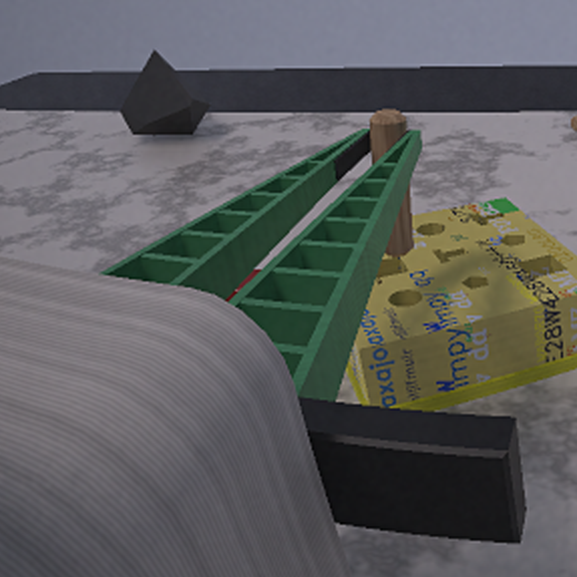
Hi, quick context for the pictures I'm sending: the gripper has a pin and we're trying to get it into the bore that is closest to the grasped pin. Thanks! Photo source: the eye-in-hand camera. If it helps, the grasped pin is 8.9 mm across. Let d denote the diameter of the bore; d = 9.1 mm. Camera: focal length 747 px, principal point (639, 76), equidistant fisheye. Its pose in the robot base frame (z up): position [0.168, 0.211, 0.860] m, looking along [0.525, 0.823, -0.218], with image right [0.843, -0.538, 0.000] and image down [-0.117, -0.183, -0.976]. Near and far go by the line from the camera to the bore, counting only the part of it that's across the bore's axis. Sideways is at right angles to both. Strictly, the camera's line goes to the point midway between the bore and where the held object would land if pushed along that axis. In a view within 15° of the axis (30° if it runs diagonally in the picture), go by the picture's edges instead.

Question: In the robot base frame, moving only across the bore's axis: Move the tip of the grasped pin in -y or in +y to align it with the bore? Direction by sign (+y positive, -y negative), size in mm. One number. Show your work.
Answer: Move right ≈ 0.6 mm, along [0.98, -0.21, 0.00]
Move away from the camera ≈ 1.5 mm, along [0.21, 0.98, 0.00]
y: 0.6 × -0.21 + 1.5 × 0.98 = 1.3 mm
So: 1.3

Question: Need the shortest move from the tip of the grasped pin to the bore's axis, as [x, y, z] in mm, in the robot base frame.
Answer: [0.9, 1.4, 0.0]

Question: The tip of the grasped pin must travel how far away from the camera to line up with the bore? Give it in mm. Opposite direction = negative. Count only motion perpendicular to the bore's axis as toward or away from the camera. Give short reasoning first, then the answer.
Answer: Tip at (396, 252), bore at (405, 298)
Gap along the axis ≈ 14.1 mm
Pushed straight in, it lands at (403, 301)
Its miss has a component of 2.8 px toward the camera
Scale that way ≈ 1.86 px/mm
Offset = 2.8 / 1.86 = 1.5 mm
So: 1.5

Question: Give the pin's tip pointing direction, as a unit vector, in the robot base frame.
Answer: [-0.03, 0.01, -1.00]

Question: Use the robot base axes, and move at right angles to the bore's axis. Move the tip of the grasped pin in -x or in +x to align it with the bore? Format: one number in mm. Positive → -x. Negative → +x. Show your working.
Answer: Move right ≈ 0.6 mm, along [0.98, -0.21, 0.00]
Move away from the camera ≈ 1.5 mm, along [0.21, 0.98, 0.00]
x: 0.6 × 0.98 + 1.5 × 0.21 = 0.9 mm
So: -0.9
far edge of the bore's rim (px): (404, 290)
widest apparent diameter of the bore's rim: 34 px
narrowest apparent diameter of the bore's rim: 17 px
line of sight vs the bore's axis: 61°
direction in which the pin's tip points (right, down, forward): [-0.04, 0.98, 0.21]
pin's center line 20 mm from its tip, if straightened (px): (388, 176)
